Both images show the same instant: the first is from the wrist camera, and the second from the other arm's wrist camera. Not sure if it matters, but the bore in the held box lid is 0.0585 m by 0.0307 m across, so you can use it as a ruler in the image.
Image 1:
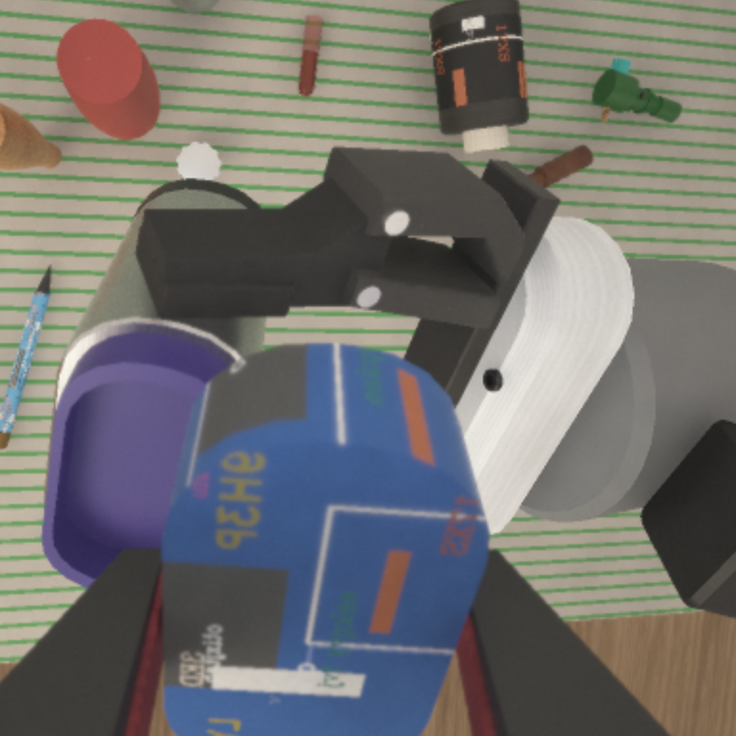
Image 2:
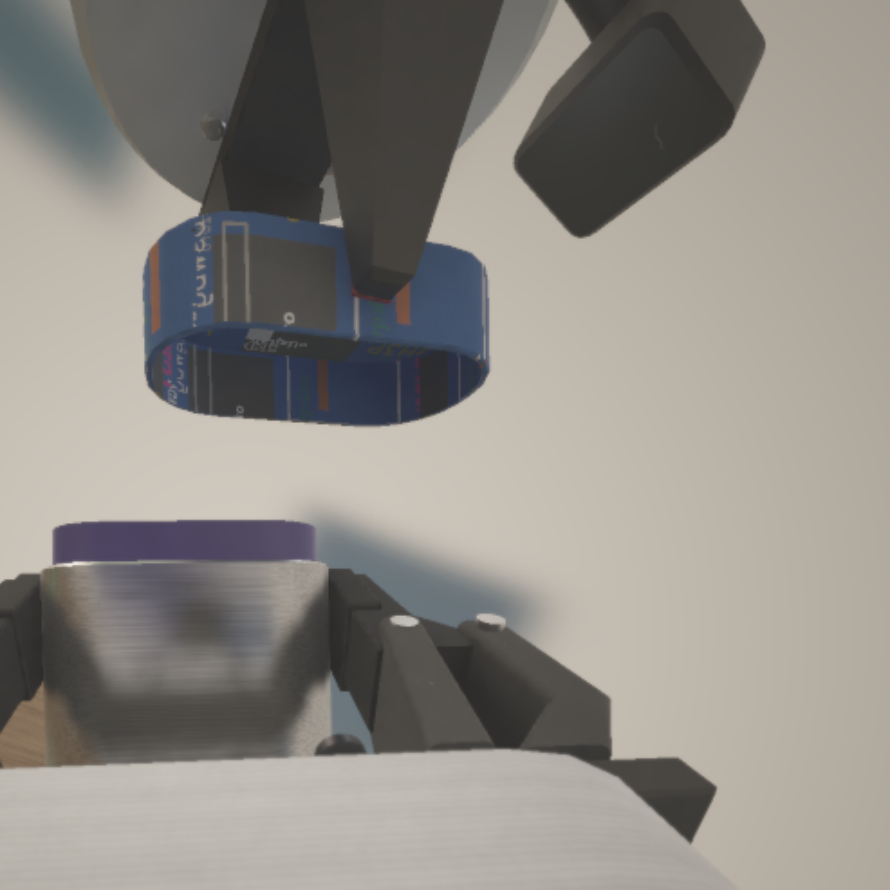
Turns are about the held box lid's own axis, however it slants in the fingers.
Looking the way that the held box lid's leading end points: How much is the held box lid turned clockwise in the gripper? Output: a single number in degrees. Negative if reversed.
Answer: 6
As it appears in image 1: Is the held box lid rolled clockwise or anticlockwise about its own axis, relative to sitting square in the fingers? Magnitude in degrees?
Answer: 6° clockwise
